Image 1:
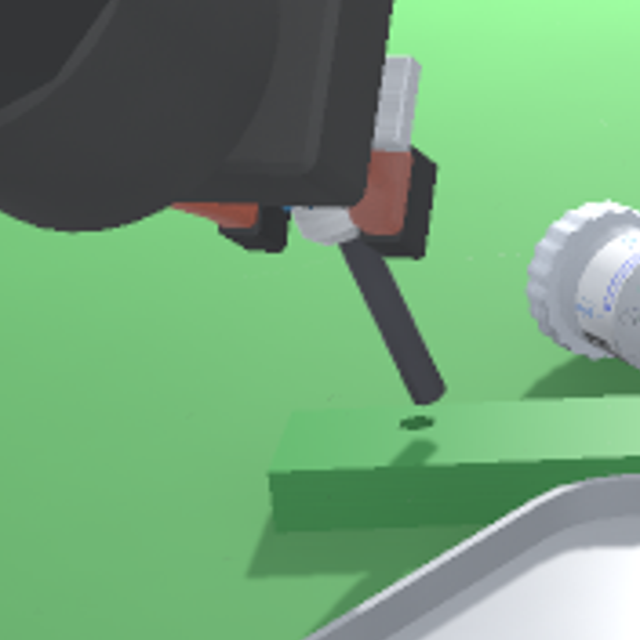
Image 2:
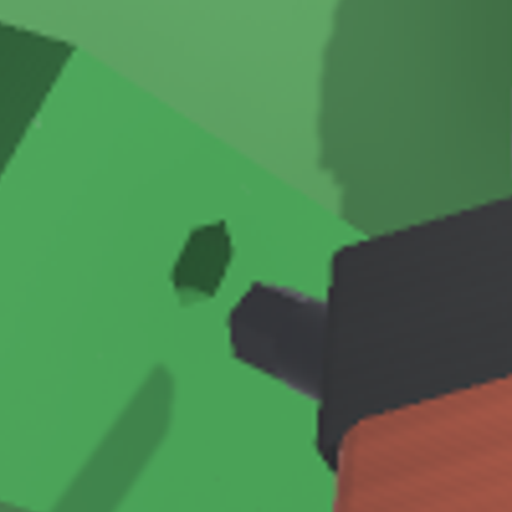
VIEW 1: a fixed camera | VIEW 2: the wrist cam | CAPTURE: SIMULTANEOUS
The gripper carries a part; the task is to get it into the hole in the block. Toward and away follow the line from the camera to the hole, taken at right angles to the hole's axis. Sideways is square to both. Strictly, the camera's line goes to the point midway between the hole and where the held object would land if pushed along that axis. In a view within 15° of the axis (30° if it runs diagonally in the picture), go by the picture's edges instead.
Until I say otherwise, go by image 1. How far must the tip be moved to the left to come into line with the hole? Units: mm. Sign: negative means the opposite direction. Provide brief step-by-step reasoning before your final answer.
Tip at (431, 398), hole at (417, 423)
Gap along the axis ≈ 6.4 mm
Pushed straight in, it lands at (434, 426)
Its miss has a component of 16.7 px to the right
Scale that way ≈ 4.77 px/mm
Offset = 16.7 / 4.77 = 3.5 mm
Answer: 3.5
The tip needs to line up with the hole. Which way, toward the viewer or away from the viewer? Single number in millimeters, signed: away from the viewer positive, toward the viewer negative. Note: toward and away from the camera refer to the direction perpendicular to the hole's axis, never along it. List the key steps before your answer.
Image 1: tip at (431, 398), hole at (417, 423)
Image 2: tip at (258, 320), hole at (203, 263)
Let g be the gap along the axis, d the offset away from image 1's camera, and s the offset to the right in image 1
s ≈ 3.5 mm
In image 1 it looks 4.8 mm out along the axis: 0.93 g + 0.37 d = 4.8
In image 2 it looks 2.7 mm across the axis (down is positive): -1.0 d - 0.08 s = 2.7
Solving: g = 6.3 mm, d = -3.0 mm
Answer: 3.0
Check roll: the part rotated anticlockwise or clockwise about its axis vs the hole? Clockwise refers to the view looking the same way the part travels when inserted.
Clockwise
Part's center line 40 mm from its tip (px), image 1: (352, 232)
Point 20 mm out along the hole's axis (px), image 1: (407, 334)
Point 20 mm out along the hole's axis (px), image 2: (351, 323)
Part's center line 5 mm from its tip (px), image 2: (283, 331)
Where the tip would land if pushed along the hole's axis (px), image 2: (213, 301)
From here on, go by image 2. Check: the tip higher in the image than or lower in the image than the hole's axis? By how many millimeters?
Lower, 2.7 mm
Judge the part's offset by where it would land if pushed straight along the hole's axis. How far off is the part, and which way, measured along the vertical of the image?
2.7 mm toward the bottom
